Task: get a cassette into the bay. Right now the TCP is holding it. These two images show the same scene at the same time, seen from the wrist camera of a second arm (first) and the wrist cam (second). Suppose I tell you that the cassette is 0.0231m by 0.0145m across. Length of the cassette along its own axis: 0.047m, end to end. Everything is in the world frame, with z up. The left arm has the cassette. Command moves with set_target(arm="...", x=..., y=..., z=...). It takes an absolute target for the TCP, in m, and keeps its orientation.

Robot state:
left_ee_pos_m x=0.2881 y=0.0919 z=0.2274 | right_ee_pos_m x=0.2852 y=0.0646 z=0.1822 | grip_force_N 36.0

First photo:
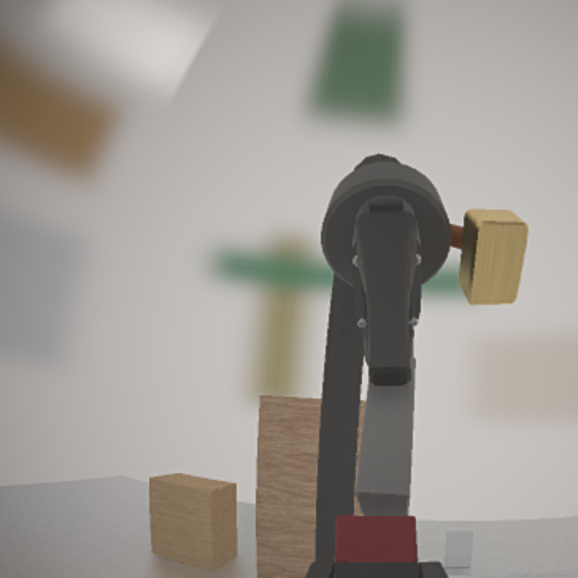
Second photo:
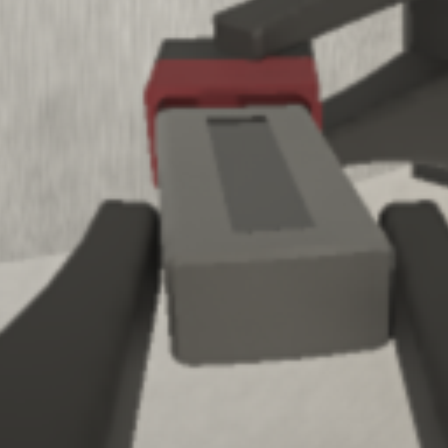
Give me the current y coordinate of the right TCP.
0.0646 m
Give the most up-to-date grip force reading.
36.0 N
